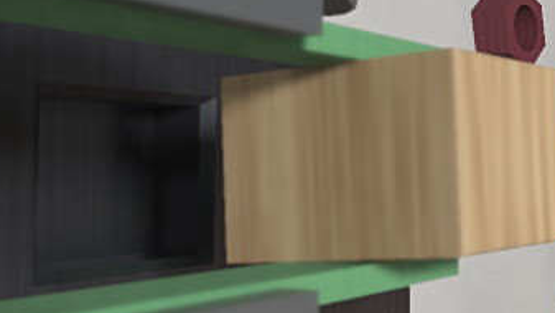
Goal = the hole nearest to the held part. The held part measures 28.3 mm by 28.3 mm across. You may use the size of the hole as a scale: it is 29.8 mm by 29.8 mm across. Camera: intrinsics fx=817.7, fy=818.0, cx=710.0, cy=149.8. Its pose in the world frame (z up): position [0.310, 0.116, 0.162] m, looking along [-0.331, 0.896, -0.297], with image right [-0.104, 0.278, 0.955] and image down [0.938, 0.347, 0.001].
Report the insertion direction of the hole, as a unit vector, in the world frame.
[0.00, 0.00, -1.00]

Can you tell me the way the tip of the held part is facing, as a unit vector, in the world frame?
[0.04, 0.07, -1.00]

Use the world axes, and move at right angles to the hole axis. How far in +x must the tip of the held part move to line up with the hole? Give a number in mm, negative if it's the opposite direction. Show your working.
Move down in the image ≈ 2.5 mm, along [0.95, 0.31, 0.00]
Move away from the camera ≈ 0.4 mm, along [-0.31, 0.95, 0.00]
x: 2.5 × 0.95 + 0.4 × -0.31 = 2.3 mm
=> 2.3

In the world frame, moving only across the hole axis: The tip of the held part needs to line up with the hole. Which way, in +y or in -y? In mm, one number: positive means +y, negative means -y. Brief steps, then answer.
Move down in the image ≈ 2.5 mm, along [0.95, 0.31, 0.00]
Move away from the camera ≈ 0.4 mm, along [-0.31, 0.95, 0.00]
y: 2.5 × 0.31 + 0.4 × 0.95 = 1.2 mm
=> 1.2

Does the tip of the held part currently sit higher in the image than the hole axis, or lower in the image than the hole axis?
higher

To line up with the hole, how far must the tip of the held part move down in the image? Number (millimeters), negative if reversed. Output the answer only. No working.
2.5

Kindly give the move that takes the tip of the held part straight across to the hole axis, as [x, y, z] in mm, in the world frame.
[2.2, 1.1, 0.0]

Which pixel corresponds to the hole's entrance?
(134, 181)

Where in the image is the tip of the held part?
(298, 169)

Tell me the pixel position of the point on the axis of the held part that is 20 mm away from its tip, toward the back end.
(392, 162)

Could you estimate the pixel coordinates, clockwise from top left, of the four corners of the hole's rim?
(48, 93), (207, 105), (205, 254), (44, 273)

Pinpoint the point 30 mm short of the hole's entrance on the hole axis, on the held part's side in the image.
(264, 183)

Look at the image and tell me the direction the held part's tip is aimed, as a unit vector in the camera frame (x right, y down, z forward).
[-0.94, 0.07, 0.35]

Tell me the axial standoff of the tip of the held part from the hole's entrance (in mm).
37.4

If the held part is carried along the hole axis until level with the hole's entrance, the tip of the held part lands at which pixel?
(132, 168)

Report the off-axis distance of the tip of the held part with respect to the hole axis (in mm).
2.5
